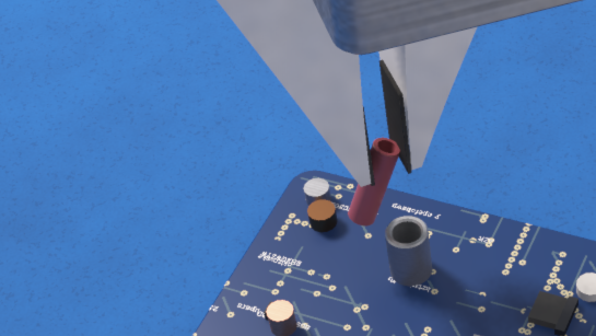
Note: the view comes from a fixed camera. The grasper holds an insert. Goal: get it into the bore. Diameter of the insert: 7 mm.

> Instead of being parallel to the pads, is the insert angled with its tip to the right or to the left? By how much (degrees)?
left, 22°
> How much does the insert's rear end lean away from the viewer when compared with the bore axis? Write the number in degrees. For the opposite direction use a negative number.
4
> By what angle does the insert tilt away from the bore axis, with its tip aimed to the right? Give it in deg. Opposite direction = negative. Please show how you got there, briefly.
Tip at (361, 216)
20 mm back along its center line: (383, 156)
If it were straight, that would be at (352, 159)
The difference has a component of 31.3 px to the right
At about 4.18 px/mm, that's 31.3 / 4.18 = 7.5 mm
Its rear end leans asin(7.5 / 20) = 22° that way, so its tip points to the left
Final answer: -22
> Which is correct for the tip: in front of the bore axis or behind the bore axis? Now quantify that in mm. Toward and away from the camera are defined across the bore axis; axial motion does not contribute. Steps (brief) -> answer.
Tip at (361, 216), bore at (406, 230)
Gap along the axis ≈ 1.5 mm
Pushed straight in, it lands at (362, 220)
Its miss has a component of 16.8 px away from the viewer
Scale that way ≈ 2.96 px/mm
Offset = 16.8 / 2.96 = 5.7 mm
Final answer: behind, 5.7 mm
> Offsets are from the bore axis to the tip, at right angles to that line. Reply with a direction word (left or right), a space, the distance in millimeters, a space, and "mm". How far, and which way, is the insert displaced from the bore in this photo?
left 10.5 mm
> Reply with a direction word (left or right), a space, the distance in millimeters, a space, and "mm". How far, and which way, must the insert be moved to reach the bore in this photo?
right 10.5 mm
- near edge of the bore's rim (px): (408, 241)
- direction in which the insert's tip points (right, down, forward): [-0.32, 0.69, 0.64]
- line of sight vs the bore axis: 42°
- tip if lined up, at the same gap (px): (405, 227)
